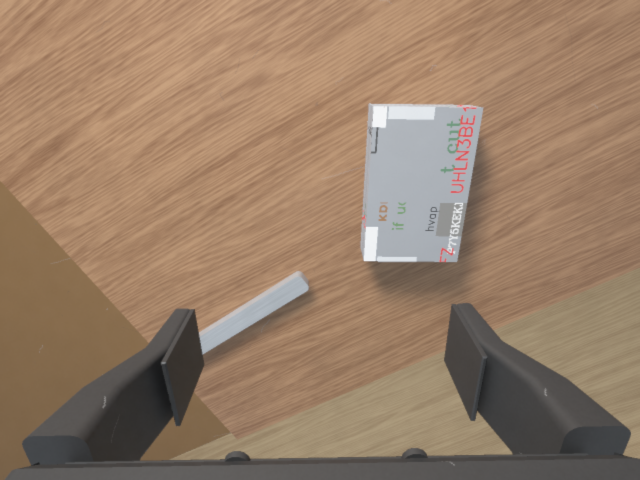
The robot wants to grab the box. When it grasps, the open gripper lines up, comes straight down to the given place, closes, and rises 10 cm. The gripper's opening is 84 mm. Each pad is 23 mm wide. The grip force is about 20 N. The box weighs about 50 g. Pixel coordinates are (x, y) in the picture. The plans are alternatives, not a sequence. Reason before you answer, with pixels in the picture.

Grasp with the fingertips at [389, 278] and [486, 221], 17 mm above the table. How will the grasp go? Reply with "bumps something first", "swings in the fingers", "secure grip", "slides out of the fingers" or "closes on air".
Way in: clear.
The fingers overlap it by 9 mm from their tips.
They meet a corner or a slope.
That's too steep for friction to hold.
Answer: slides out of the fingers

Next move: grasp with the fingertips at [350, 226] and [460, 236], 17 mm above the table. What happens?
Way in: clear.
The fingers overlap it by 9 mm from their tips.
Width at the pads: 70 mm
Once gripped, the pads press on it head-on.
Weight: about 50 g
Center of mass: [414, 185], 35 mm horizontally from the middle of where it's gripped
The pads can hold that.
Answer: It's held firmly, and lifts cleanly.

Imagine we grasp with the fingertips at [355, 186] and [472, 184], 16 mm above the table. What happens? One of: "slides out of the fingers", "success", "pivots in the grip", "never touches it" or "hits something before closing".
Way in: clear.
The fingers overlap it by 10 mm from their tips.
Width at the pads: 70 mm
Once gripped, the pads press on it head-on.
Weight: about 50 g
Center of mass: [414, 185], 1 mm horizontally from the middle of where it's gripped
The pads can hold that.
Answer: success
